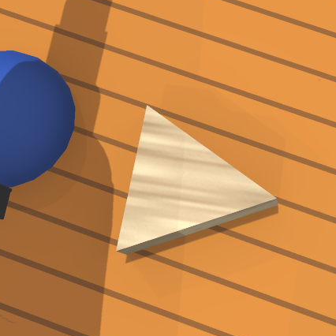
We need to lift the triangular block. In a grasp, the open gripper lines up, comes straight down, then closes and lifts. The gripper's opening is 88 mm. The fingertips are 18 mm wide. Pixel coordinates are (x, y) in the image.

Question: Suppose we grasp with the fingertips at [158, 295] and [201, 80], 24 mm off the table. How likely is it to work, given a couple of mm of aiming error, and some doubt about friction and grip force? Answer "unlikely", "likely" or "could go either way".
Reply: unlikely
